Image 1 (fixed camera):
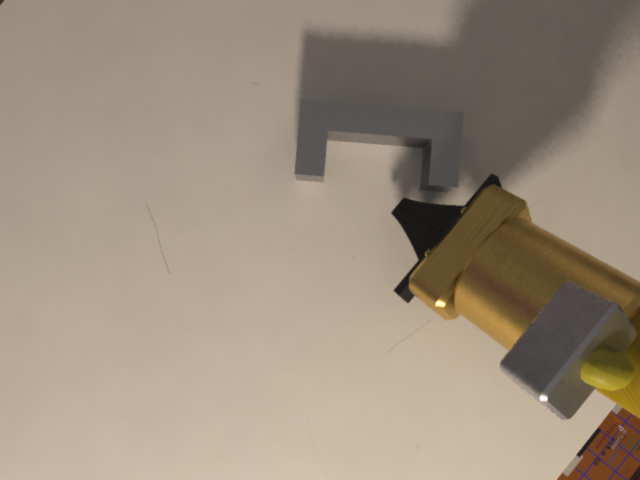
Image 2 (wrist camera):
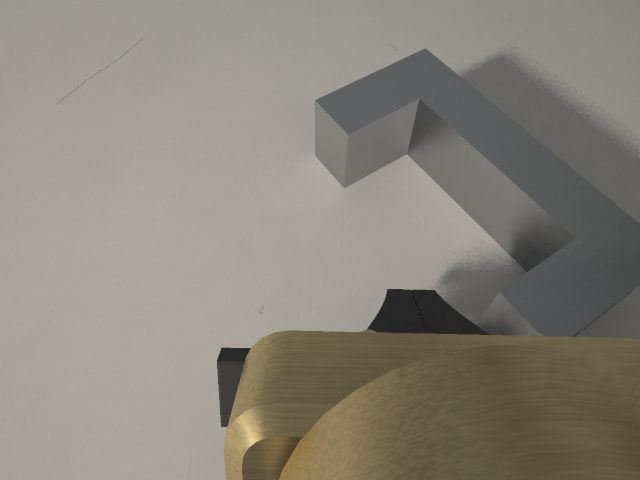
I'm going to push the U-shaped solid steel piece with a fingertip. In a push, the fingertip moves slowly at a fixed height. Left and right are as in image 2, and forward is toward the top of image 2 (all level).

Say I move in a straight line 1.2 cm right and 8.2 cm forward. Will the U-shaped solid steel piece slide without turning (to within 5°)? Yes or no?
No

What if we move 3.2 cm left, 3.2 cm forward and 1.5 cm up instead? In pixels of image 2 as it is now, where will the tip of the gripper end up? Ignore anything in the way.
(305, 181)
